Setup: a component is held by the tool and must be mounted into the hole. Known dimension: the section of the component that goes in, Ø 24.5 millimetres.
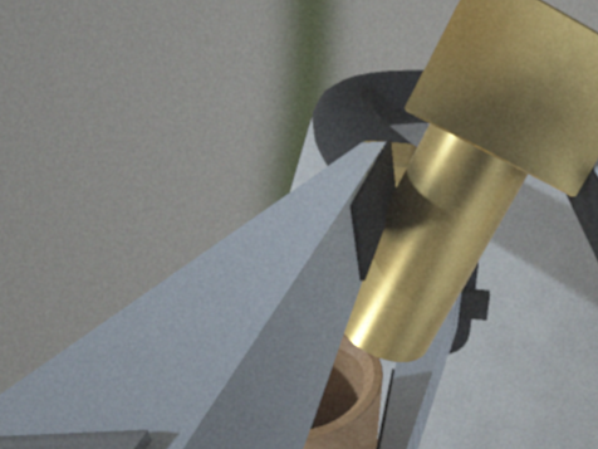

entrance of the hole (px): (309, 376)
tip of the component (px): (383, 322)
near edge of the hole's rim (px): (302, 422)
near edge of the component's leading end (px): (385, 360)
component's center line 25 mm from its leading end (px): (431, 235)
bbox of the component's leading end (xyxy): [335, 288, 429, 362]
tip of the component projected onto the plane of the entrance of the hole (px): (380, 361)
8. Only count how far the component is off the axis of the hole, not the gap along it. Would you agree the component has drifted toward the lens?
No
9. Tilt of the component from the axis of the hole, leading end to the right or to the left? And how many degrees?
left, 21°
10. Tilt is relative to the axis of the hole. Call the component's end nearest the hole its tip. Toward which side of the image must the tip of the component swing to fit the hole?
Right
